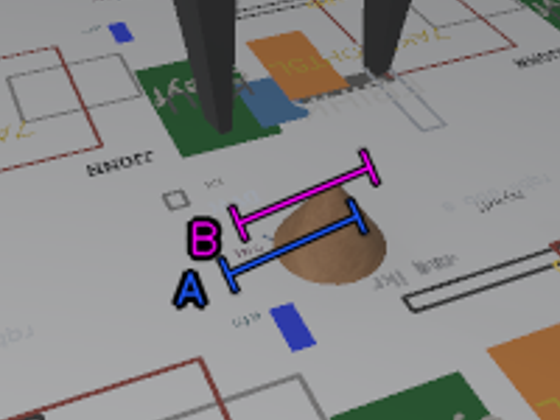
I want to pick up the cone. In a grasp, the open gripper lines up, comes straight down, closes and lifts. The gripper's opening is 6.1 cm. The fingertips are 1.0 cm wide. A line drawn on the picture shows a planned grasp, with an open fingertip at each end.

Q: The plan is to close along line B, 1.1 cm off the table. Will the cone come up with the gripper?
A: No
